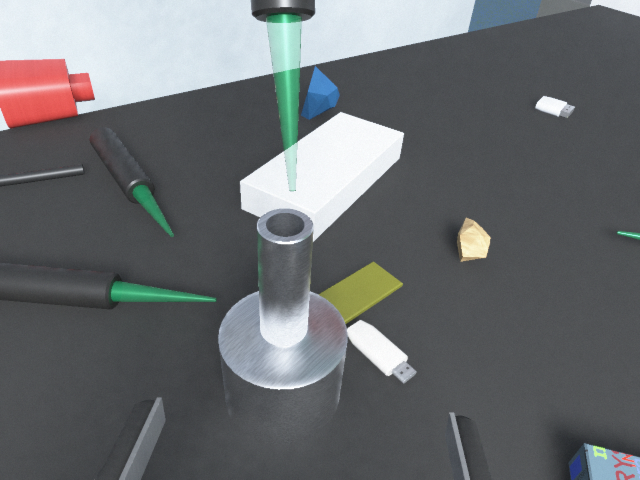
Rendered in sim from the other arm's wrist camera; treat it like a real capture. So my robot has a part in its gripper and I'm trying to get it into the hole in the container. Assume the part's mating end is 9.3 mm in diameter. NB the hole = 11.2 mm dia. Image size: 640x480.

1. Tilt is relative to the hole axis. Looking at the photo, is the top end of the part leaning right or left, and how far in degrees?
Left, 4°
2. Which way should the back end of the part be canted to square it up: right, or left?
It should be canted right.
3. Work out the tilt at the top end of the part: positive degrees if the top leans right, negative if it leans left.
-4°
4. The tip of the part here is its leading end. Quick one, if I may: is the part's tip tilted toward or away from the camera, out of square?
Toward
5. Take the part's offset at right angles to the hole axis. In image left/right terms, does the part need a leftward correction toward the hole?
Yes
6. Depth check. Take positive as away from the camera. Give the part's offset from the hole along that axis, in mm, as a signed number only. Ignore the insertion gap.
+1.9
